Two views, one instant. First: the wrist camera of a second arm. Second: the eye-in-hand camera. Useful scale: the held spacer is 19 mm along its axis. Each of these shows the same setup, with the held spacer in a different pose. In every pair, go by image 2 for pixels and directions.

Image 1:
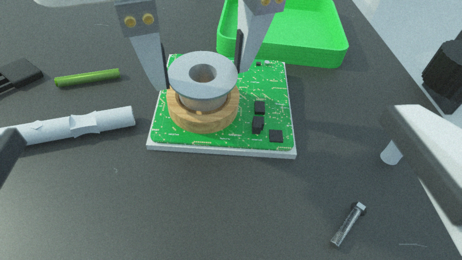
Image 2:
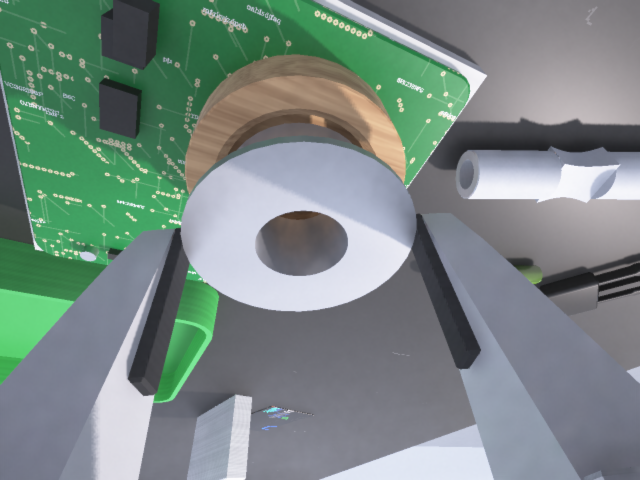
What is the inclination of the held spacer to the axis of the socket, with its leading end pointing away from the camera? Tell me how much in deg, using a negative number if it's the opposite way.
0
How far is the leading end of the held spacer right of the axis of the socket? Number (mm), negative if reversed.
0.0
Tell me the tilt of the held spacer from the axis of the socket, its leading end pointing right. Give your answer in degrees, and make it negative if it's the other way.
0

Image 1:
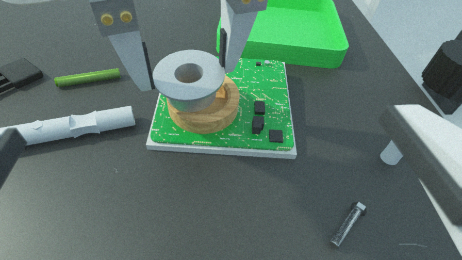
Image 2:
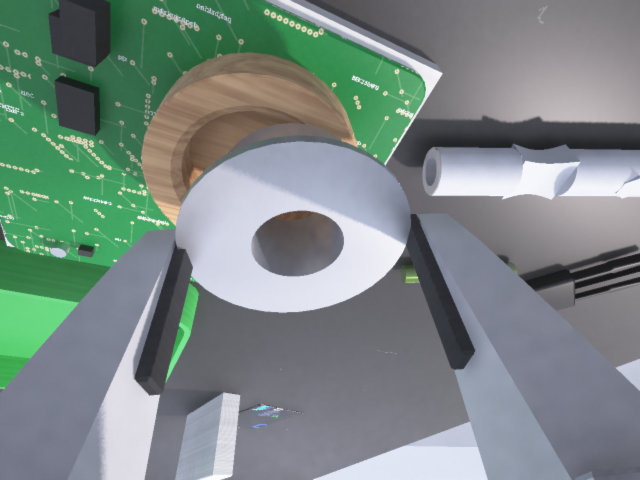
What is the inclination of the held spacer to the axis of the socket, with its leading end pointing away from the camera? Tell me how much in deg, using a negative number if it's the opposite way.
0
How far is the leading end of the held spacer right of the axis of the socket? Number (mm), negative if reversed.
8.3
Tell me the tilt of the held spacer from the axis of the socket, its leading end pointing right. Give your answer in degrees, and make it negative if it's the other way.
-3

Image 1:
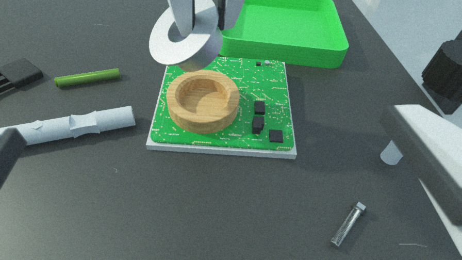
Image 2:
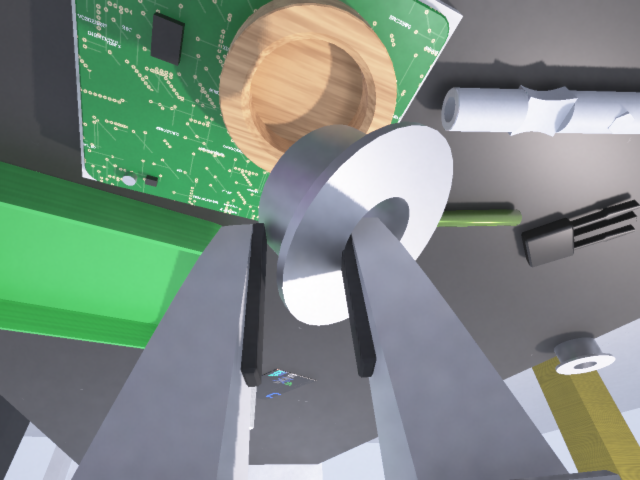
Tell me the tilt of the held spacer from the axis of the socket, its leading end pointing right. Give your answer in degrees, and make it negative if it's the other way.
-33

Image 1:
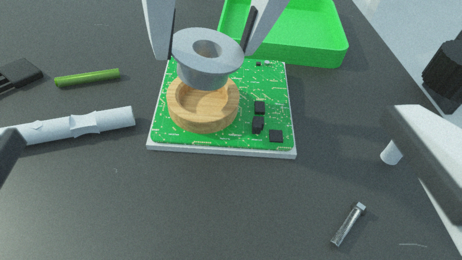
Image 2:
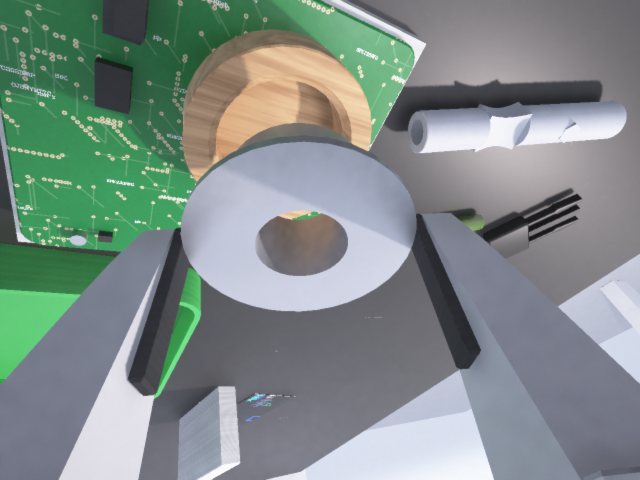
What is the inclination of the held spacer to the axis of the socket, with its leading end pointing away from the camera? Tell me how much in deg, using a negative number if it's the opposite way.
3
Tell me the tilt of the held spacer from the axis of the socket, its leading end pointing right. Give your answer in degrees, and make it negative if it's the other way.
10

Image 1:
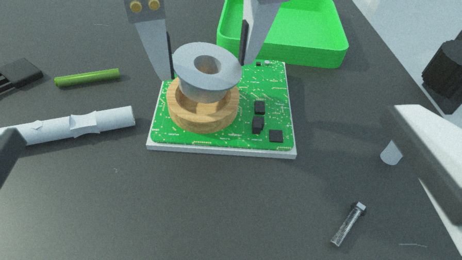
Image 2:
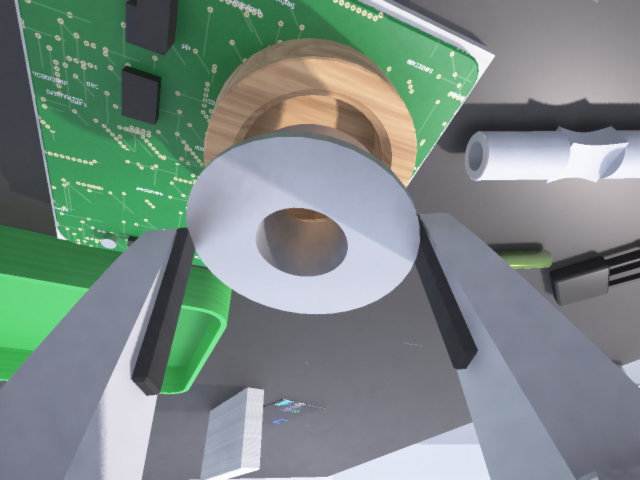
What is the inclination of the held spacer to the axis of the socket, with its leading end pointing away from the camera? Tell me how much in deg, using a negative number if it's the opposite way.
3
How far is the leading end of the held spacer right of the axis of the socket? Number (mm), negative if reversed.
-0.8
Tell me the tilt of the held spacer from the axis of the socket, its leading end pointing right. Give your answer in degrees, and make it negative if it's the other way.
10

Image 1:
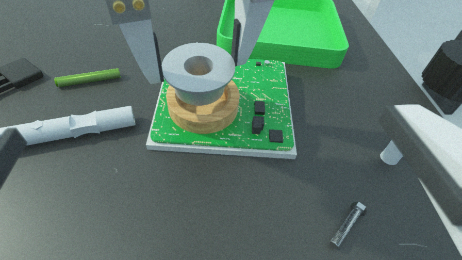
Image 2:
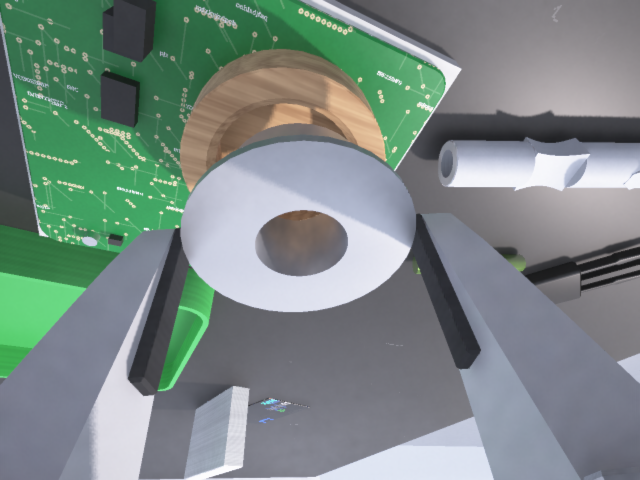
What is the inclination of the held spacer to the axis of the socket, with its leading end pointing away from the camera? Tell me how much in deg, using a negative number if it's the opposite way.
1
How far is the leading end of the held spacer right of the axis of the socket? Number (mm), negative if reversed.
2.8
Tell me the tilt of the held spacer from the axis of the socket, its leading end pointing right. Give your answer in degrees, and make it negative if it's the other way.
-1
